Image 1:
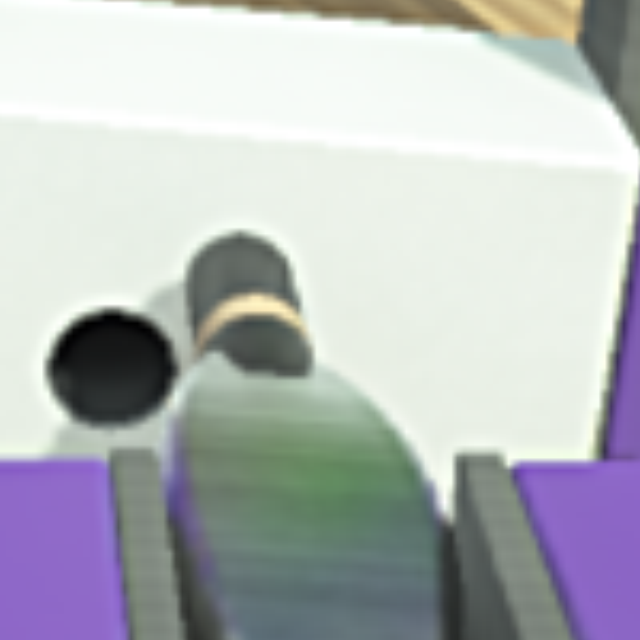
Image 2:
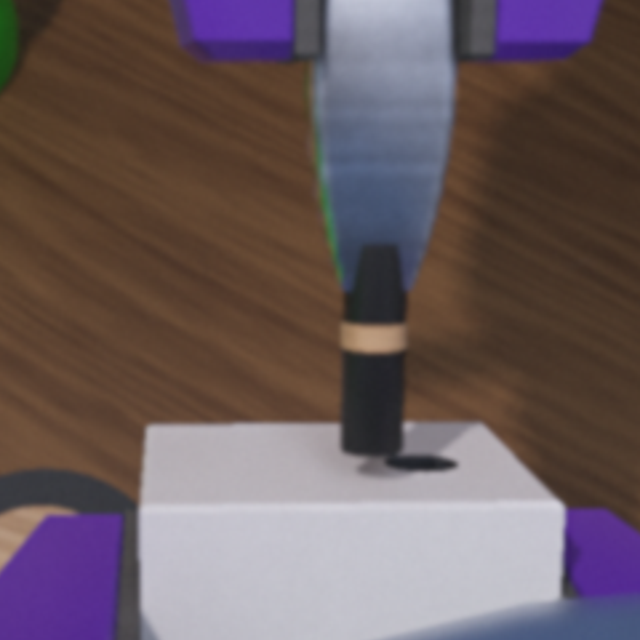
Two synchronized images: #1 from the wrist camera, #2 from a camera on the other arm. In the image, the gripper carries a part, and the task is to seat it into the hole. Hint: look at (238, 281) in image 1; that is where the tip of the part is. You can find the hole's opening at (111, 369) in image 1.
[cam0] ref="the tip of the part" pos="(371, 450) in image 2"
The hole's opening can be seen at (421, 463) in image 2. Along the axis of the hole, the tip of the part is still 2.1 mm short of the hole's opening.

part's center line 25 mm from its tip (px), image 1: (301, 569)
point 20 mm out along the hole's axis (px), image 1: (137, 597)
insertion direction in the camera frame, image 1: [-0.01, -0.35, 0.94]
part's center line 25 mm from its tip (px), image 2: (380, 55)
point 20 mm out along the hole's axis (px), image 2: (430, 169)
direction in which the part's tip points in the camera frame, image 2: [0.00, 0.97, 0.22]
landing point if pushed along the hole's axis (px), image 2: (370, 481)
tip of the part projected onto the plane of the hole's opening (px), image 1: (233, 261)
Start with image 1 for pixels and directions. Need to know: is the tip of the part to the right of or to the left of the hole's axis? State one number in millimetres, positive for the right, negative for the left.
5.3
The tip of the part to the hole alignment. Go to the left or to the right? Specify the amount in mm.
left, 5.3 mm
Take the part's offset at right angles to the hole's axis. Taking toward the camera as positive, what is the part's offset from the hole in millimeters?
3.6 mm
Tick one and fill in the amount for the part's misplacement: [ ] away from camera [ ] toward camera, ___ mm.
Toward camera, 3.6 mm
